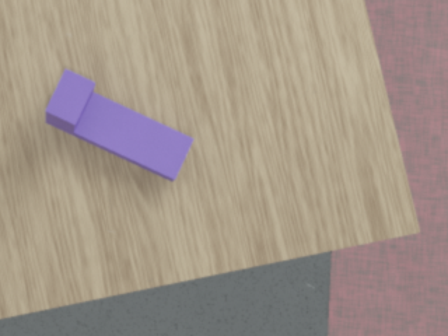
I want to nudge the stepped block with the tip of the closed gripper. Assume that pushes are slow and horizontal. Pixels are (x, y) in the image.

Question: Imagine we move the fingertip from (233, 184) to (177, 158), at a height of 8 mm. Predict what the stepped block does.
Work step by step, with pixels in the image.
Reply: In the image, it goes mostly left.
The center of mass is at (103, 121).
The push's line passes through the center of mass.
Pushing left, through the center of mass, slides it with almost no turn.
Answer: It slides along with almost no turn.
